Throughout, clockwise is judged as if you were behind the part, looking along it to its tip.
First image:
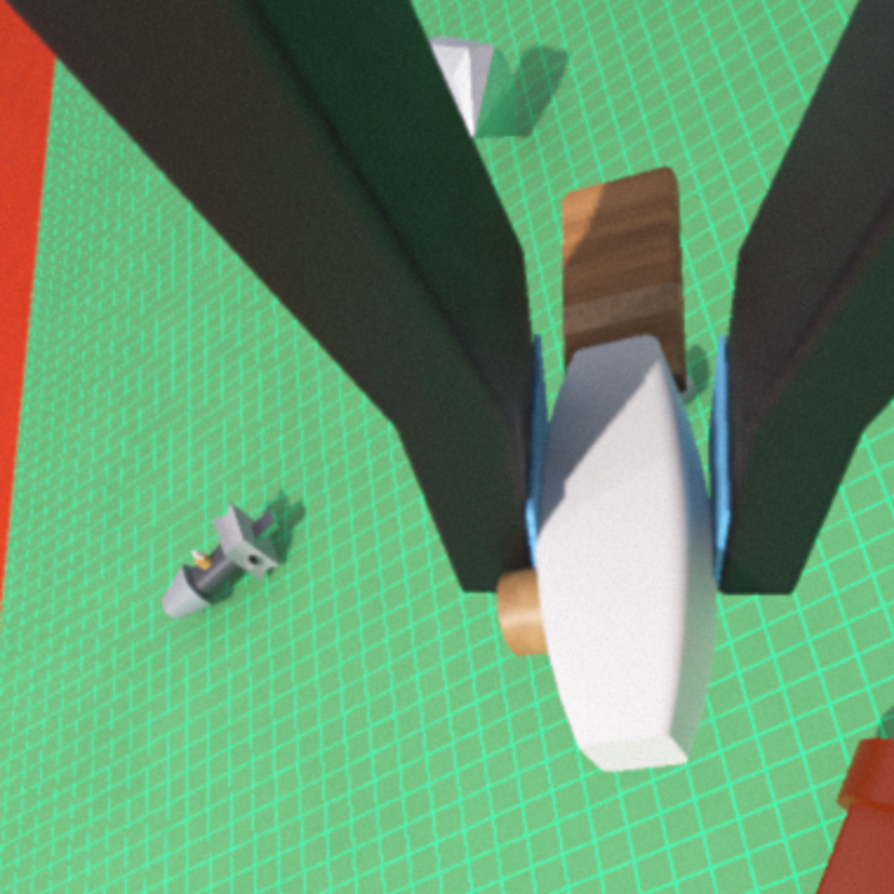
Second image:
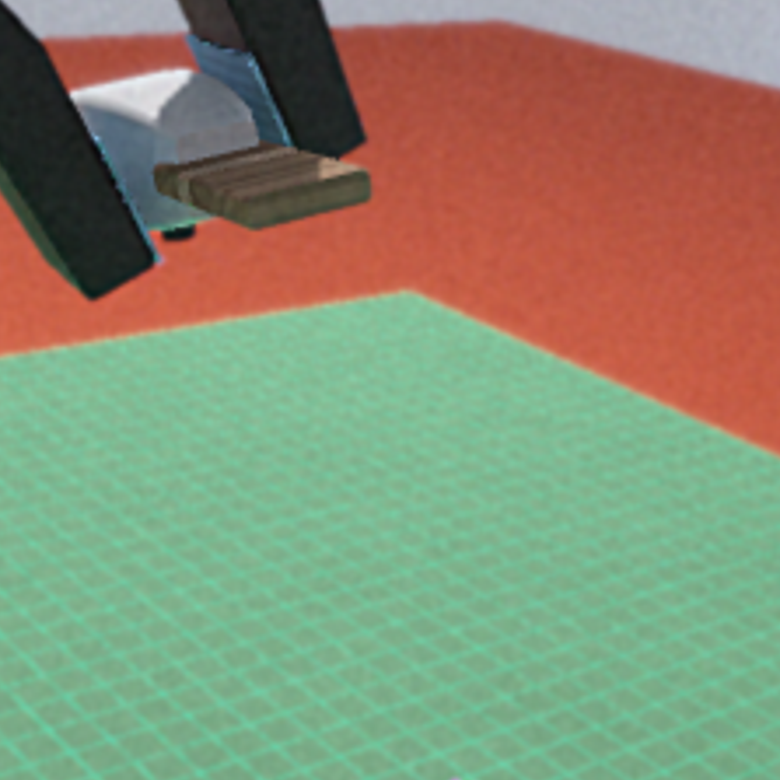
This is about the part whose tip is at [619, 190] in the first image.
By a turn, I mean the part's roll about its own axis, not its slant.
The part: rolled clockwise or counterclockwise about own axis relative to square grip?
counterclockwise

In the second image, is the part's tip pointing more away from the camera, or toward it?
toward

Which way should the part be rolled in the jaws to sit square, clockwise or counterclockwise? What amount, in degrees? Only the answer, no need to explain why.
clockwise, 17°
